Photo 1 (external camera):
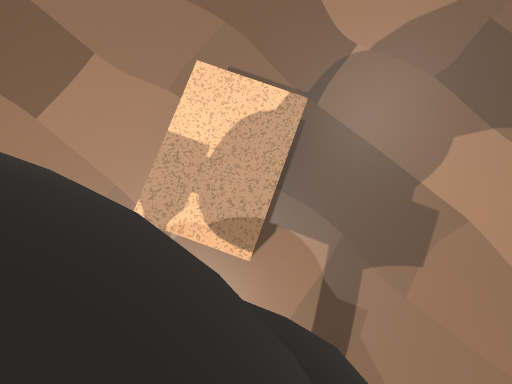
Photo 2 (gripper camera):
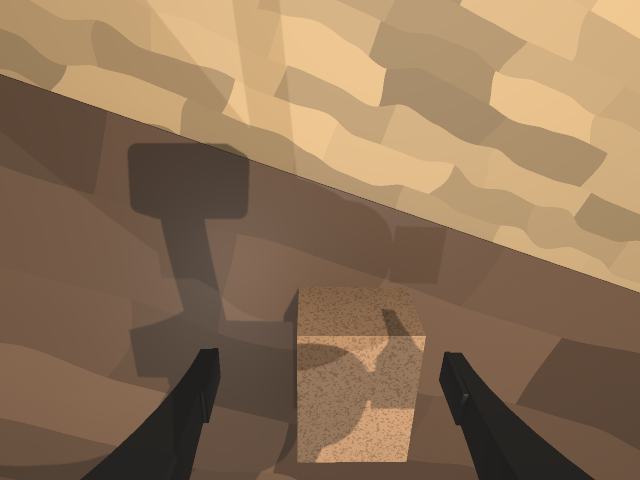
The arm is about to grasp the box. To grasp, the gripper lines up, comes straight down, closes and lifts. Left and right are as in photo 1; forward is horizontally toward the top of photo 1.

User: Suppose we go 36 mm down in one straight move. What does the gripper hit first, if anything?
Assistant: Nothing
